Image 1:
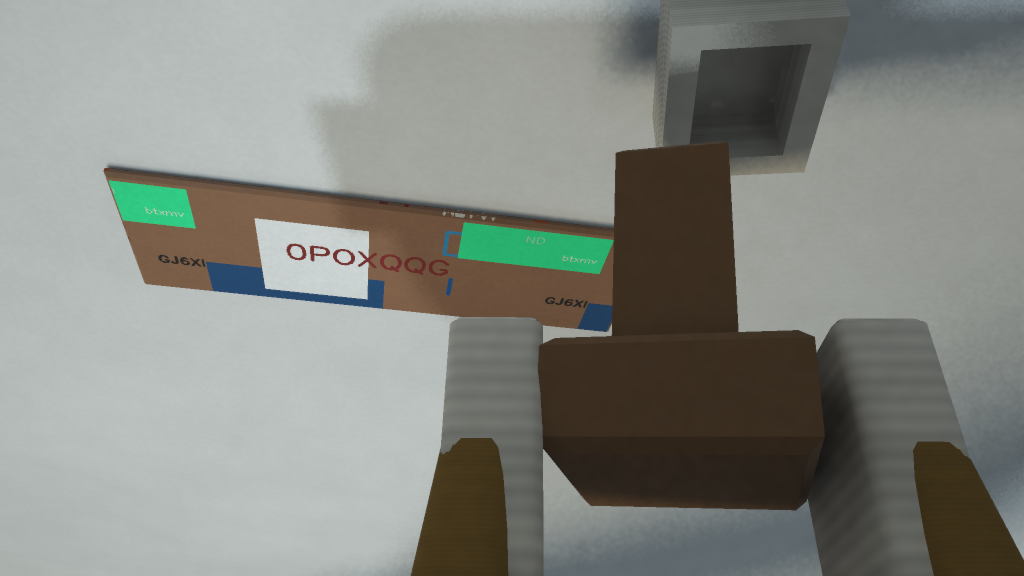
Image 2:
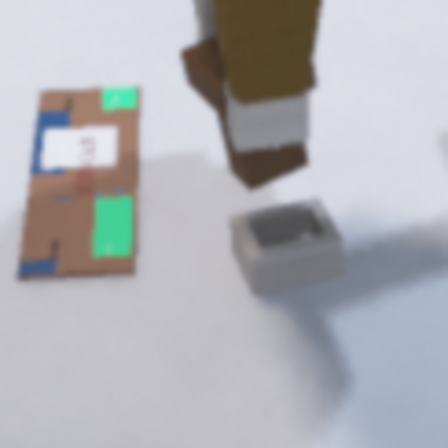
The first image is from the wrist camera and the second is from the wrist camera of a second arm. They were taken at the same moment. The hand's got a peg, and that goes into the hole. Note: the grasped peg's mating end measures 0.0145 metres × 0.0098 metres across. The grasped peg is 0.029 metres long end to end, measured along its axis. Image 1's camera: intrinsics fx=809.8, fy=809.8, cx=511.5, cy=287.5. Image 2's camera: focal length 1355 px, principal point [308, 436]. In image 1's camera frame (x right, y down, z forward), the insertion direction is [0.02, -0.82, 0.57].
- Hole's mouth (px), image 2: [286, 227]
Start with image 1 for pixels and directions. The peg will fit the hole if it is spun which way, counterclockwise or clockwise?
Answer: clockwise
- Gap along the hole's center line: 9.6 mm
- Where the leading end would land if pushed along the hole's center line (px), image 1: [668, 116]
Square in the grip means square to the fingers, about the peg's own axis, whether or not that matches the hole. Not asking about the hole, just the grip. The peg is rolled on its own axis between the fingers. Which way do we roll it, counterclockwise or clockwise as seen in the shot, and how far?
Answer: Clockwise, 13.1°
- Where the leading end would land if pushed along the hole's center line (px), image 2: [271, 207]
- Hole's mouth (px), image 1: [744, 106]
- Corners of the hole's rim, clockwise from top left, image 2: [246, 220], [311, 206], [326, 234], [259, 248]
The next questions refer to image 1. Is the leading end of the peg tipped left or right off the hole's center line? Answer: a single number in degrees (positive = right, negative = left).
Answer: 5.6
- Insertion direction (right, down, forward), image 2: [0.00, 0.69, 0.72]
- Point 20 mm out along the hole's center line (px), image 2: [284, 147]
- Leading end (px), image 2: [270, 170]
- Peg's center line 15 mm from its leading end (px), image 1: [679, 329]
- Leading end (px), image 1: [677, 186]
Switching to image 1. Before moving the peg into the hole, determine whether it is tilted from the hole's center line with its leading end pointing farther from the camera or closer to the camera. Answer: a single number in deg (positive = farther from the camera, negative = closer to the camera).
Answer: -7.4
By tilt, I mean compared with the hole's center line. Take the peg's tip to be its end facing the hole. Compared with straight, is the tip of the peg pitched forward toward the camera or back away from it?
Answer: The tip is pitched forward toward the camera.
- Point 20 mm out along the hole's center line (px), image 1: [777, 264]
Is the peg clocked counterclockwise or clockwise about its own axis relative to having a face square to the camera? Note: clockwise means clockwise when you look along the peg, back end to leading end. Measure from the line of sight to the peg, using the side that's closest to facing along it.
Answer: Counterclockwise
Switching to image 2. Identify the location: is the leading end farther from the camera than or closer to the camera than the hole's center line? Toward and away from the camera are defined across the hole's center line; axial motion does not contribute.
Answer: Farther
